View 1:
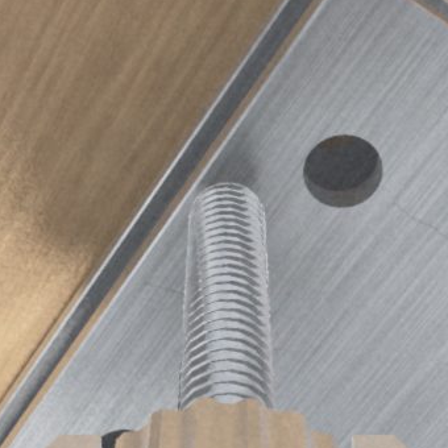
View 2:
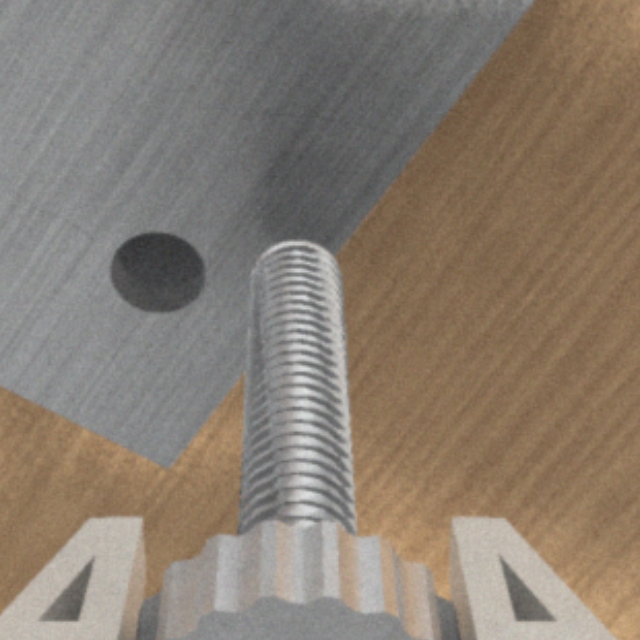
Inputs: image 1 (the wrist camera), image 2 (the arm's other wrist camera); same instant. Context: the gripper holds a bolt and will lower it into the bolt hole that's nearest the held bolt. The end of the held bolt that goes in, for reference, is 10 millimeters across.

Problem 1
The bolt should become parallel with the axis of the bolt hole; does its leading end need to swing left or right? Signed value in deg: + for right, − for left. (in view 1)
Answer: 0
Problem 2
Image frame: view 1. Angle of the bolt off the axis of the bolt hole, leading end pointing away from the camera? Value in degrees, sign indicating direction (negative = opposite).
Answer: -2
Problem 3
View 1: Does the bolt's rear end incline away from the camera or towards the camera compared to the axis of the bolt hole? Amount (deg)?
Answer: away, 2 degrees
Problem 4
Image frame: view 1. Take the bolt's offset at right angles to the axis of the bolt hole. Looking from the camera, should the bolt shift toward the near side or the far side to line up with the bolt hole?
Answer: Near side
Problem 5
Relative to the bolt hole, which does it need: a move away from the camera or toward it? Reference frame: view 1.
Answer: toward
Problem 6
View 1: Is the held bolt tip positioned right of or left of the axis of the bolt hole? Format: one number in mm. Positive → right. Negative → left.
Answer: -15.9
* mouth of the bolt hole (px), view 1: (343, 171)
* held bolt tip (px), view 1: (227, 214)
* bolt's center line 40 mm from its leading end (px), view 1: (226, 402)
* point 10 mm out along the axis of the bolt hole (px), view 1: (350, 203)
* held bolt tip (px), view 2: (296, 277)
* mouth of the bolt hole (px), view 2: (158, 273)
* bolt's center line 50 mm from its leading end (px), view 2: (297, 602)
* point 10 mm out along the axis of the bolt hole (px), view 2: (150, 323)
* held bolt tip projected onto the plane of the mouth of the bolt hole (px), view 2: (296, 248)
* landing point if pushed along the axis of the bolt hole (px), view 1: (227, 194)
